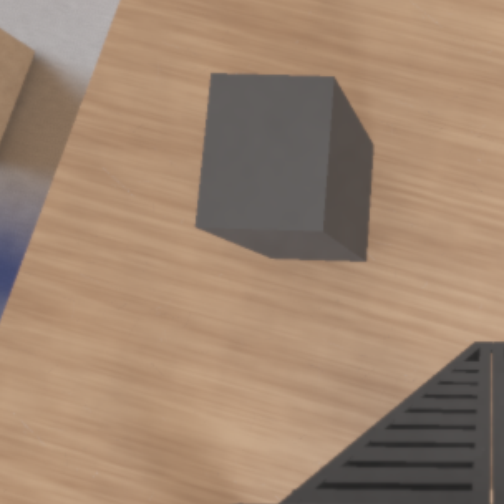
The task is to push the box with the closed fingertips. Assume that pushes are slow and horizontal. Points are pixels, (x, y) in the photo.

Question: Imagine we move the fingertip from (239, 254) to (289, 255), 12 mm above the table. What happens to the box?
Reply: It slides, and turns counterclockwise by about 20° (seen from above).
